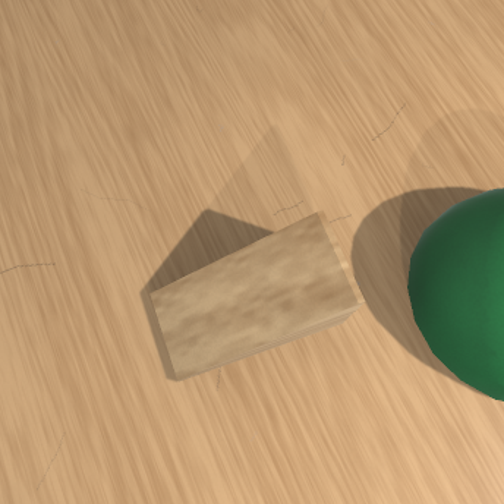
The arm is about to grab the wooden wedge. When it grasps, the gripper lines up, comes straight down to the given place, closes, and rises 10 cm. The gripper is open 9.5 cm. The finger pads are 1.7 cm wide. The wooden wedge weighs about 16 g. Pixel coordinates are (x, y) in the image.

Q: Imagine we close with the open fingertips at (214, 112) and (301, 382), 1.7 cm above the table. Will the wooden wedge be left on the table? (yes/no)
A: no
